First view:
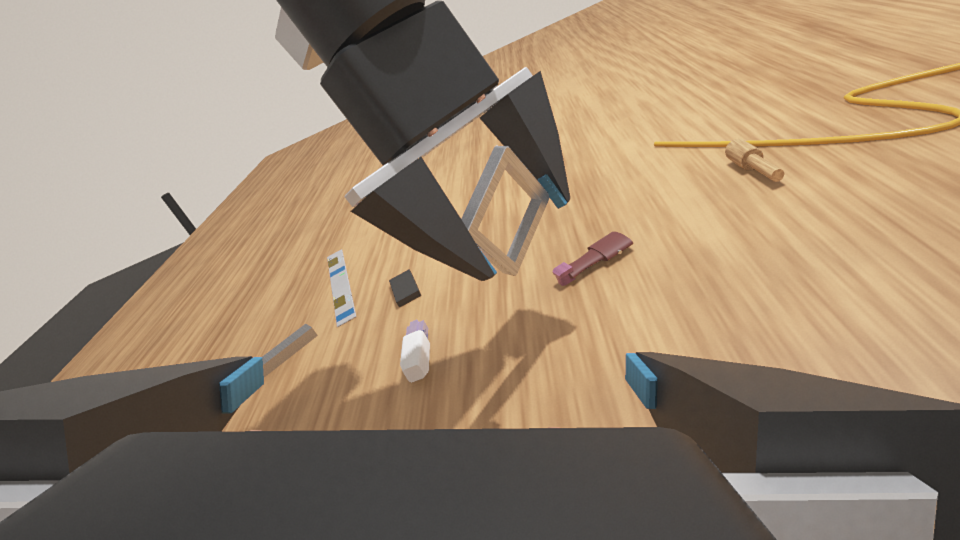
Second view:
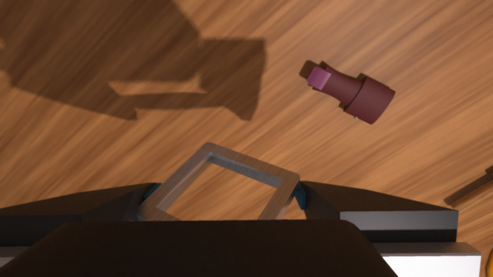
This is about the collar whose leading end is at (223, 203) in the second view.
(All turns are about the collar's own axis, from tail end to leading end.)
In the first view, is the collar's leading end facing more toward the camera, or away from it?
toward
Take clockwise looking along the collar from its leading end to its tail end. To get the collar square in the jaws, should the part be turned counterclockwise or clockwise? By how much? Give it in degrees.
clockwise, 29.6°
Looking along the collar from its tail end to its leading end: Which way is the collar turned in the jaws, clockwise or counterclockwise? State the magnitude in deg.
clockwise, 29.6°
